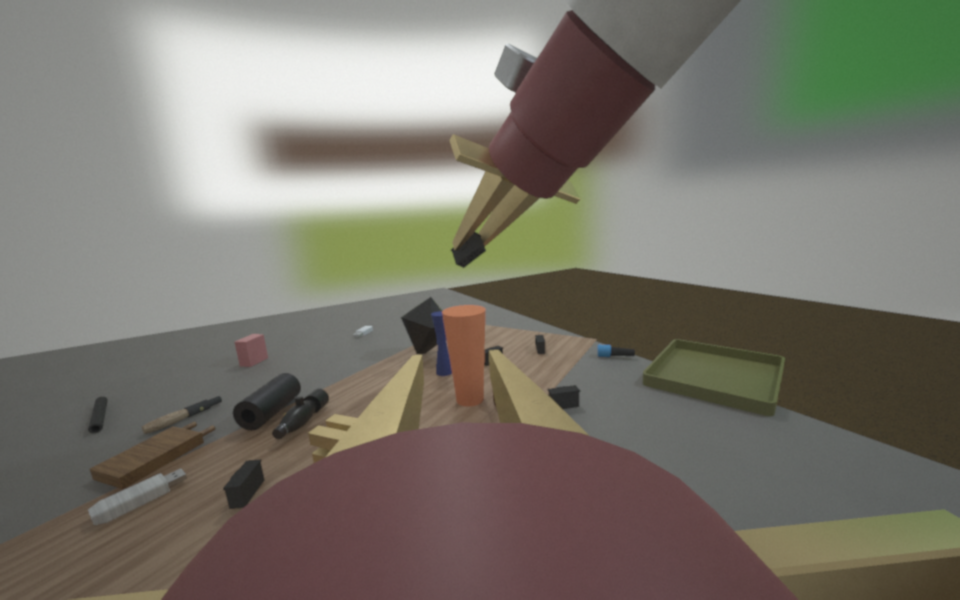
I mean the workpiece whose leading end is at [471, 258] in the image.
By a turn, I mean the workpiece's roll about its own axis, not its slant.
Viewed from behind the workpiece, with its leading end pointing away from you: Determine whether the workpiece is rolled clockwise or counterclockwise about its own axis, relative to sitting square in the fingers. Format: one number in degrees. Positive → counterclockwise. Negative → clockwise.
17.8
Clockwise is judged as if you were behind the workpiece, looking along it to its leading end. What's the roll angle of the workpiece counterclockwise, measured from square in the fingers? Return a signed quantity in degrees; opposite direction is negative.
17.8
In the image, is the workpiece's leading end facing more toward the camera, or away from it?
Toward
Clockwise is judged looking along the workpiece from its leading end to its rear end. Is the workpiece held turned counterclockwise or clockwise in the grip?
Clockwise
